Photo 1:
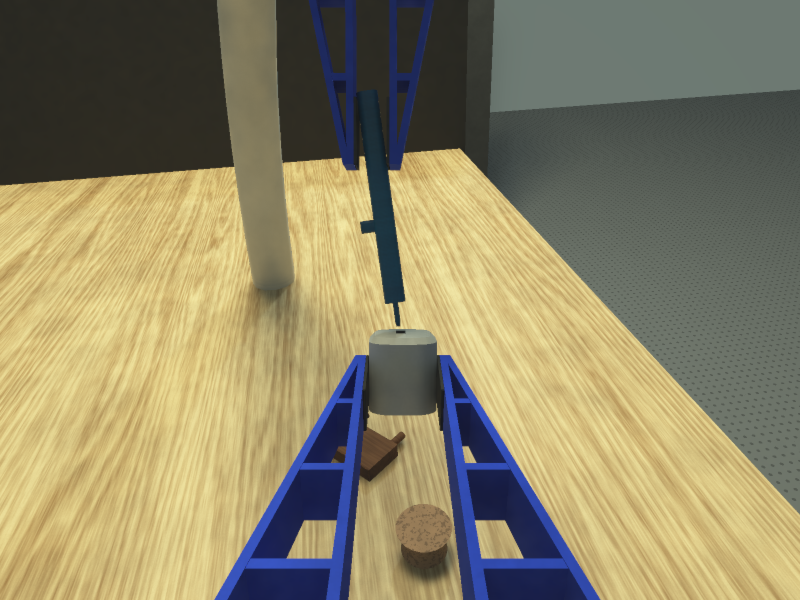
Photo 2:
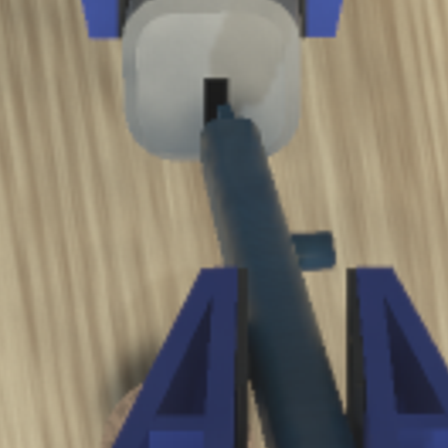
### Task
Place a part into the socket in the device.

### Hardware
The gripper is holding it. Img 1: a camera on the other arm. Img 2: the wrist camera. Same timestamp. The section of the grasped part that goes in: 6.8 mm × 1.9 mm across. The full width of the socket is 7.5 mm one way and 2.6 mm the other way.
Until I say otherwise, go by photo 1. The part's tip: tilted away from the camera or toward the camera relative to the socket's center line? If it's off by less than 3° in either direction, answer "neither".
neither
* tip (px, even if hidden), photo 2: (222,122)
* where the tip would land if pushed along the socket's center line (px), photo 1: (398,331)
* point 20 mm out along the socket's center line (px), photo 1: (400,276)
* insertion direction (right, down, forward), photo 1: [0.00, 1.00, 0.07]
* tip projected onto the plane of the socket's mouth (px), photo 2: (223,115)
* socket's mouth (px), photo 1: (400,331)
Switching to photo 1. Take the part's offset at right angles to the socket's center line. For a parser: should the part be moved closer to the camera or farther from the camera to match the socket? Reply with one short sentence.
It should be moved closer to the camera.
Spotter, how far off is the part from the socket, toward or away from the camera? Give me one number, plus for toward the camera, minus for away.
-1 mm
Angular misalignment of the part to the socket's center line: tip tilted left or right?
right
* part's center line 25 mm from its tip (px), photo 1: (389,257)
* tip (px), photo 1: (398,325)
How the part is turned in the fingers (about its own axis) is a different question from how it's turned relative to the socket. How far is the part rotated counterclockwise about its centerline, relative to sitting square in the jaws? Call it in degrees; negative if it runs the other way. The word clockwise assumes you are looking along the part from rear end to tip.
0
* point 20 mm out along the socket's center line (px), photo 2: (212,172)
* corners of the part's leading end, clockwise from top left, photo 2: (217,105), (227,104), (228,138), (217,139)
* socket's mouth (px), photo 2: (216,107)
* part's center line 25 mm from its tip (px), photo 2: (245,207)
